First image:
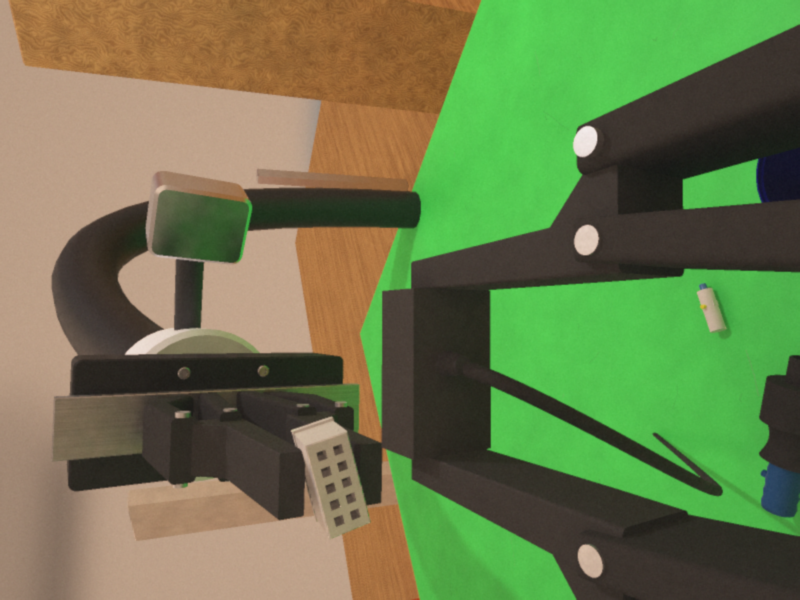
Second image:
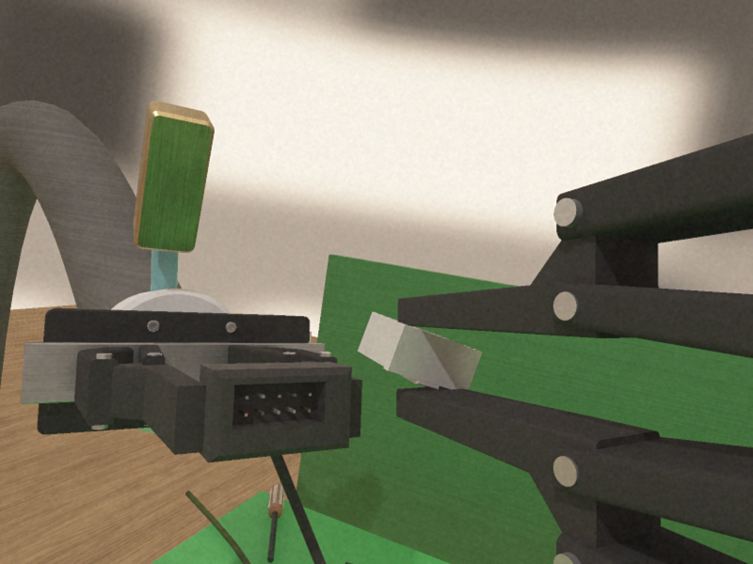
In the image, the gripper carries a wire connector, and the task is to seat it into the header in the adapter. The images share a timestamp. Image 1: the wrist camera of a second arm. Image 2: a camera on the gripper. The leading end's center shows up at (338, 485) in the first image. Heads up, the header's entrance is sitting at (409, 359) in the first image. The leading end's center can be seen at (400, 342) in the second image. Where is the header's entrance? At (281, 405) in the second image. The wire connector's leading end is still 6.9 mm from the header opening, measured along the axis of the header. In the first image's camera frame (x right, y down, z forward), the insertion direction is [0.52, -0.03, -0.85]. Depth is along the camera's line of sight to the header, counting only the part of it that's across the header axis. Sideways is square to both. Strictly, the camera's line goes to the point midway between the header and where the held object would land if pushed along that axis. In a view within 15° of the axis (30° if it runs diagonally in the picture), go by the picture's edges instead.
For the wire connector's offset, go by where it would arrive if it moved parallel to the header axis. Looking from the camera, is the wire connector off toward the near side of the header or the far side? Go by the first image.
Near side
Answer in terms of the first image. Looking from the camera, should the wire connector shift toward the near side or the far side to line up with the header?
Far side
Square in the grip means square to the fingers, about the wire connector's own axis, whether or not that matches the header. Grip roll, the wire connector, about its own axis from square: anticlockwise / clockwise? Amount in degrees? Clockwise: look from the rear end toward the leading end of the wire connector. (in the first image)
16° clockwise
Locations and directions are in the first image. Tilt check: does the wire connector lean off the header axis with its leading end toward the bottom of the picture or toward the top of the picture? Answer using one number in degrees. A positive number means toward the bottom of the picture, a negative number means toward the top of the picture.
+4
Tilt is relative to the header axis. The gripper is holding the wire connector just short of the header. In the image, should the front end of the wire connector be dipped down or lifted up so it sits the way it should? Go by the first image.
up
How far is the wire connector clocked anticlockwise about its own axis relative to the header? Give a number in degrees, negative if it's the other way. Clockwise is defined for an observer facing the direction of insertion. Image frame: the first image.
-15
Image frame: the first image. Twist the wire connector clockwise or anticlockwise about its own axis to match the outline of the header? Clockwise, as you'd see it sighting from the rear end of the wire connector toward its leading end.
Anticlockwise
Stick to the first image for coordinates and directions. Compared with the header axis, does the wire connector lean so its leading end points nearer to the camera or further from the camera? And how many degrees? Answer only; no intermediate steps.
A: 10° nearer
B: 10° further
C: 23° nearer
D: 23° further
A
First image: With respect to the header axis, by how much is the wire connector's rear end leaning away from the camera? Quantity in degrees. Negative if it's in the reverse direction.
+10
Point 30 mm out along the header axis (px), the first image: (355, 353)
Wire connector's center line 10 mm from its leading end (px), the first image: (329, 474)
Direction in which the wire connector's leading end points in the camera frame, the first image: [0.35, -0.03, -0.94]
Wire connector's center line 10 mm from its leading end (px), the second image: (420, 352)
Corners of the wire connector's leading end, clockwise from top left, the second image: (371, 311), (440, 335), (426, 372), (357, 350)
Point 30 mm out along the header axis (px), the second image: (332, 429)
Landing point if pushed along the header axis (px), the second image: (387, 341)
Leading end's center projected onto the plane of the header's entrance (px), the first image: (351, 492)
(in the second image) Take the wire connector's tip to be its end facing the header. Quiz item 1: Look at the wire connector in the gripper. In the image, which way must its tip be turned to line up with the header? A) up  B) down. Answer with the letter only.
B
